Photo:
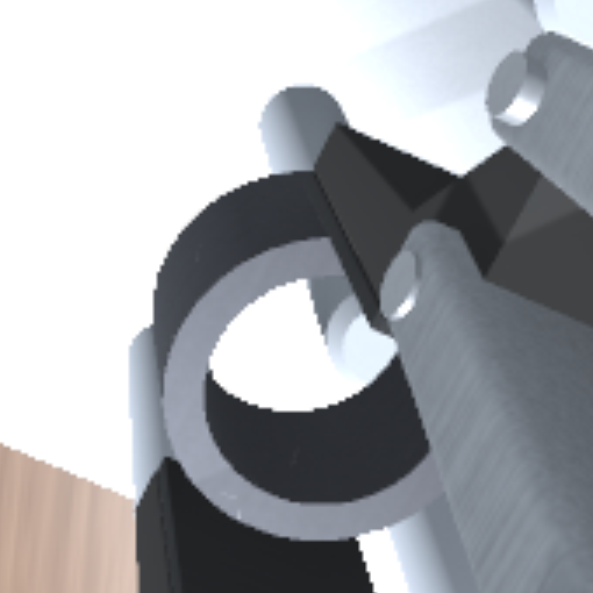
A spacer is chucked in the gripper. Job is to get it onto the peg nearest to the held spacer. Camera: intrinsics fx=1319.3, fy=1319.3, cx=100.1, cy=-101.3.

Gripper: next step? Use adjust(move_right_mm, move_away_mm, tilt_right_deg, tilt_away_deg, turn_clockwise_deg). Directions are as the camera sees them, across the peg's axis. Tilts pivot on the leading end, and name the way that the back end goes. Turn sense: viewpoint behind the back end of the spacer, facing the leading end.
adjust(7.5, 7.8, -2, 3, 0)
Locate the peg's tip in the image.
[388, 346]
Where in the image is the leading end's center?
[298, 309]
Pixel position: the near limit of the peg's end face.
[375, 307]
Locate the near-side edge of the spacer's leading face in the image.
[252, 179]
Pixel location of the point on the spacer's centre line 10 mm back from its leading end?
[317, 362]
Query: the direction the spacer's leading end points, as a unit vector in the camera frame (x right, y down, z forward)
[-0.03, -0.19, 0.98]
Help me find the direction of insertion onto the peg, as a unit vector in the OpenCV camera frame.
[-0.01, -0.24, 0.97]
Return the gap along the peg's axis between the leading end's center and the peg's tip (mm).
1.0
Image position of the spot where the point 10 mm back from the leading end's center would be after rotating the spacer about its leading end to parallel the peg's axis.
[315, 367]
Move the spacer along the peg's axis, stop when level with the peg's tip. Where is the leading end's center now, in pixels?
[296, 304]
